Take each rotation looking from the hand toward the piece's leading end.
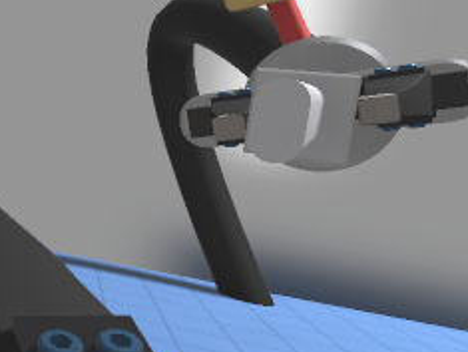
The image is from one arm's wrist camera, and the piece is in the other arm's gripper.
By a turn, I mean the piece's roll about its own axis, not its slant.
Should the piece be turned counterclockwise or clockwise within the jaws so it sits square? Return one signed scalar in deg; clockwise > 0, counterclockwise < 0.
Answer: 16
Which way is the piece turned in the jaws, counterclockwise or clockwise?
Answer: Counterclockwise
